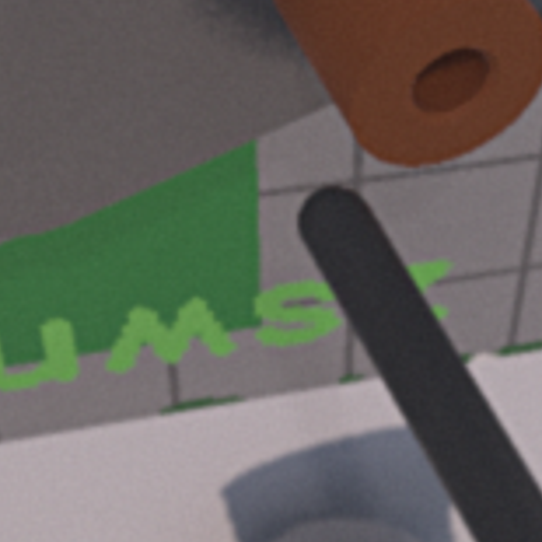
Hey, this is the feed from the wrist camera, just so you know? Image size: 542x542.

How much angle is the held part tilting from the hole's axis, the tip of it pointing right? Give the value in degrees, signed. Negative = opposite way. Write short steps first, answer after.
Tip at (320, 197)
20 mm back along its center line: (463, 439)
If it were straight, that would be at (459, 440)
The difference has a component of 3.7 px right
At about 17.65 px/mm, that's 3.7 / 17.65 = 0.2 mm
Its rear end leans asin(0.2 / 20) = 1° that way, so its tip points left
Final answer: -1
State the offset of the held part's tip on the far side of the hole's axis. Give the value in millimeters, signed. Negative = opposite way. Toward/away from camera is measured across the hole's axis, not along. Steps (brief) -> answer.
Tip at (320, 197), hole at (453, 86)
Gap along the axis ≈ 5.7 mm
Pushed straight in, it lands at (285, 136)
Its miss has a component of 43.0 px towards the camera
Scale that way ≈ 9.77 px/mm
Offset = 43.0 / 9.77 = 4.4 mm
Final answer: -4.4
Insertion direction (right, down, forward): [-0.49, -0.72, 0.49]
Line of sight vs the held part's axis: 53°
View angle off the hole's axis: 51°
